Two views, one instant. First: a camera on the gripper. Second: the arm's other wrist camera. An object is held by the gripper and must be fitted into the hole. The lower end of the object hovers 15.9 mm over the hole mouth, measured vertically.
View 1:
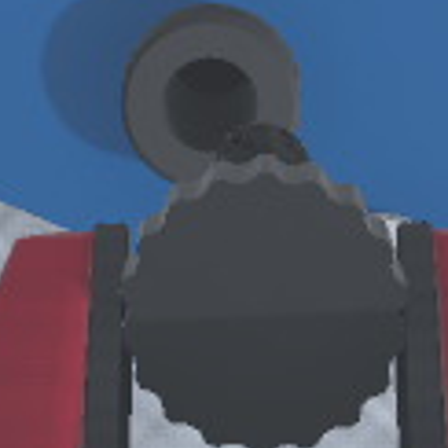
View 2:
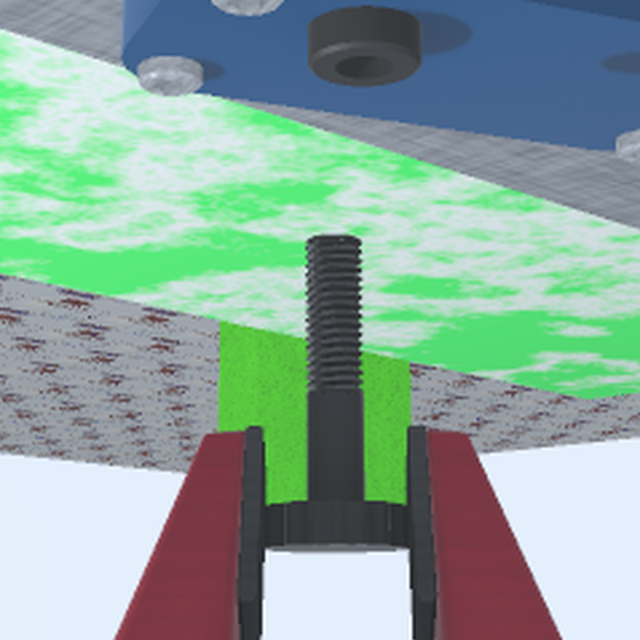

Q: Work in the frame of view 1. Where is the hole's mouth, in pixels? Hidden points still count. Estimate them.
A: [210, 105]
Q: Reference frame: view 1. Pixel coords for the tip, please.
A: [262, 168]
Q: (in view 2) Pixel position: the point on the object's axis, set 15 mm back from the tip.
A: [335, 414]
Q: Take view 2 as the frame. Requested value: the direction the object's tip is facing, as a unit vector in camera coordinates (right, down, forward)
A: [0.00, -0.96, 0.26]
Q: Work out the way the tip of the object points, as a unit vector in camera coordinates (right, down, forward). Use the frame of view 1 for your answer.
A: [0.02, -0.13, 0.99]
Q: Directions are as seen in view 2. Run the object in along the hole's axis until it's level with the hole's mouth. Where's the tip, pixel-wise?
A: [332, 68]
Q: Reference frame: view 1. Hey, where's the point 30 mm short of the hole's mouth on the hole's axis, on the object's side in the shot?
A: [199, 243]
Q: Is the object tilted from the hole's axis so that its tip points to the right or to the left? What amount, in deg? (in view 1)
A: 0 degrees
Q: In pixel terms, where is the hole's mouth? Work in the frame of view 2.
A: [364, 67]
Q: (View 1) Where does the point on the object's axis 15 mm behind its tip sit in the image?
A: [263, 245]
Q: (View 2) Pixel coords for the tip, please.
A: [333, 240]
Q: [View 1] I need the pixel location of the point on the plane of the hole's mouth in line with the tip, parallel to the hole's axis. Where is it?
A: [261, 103]
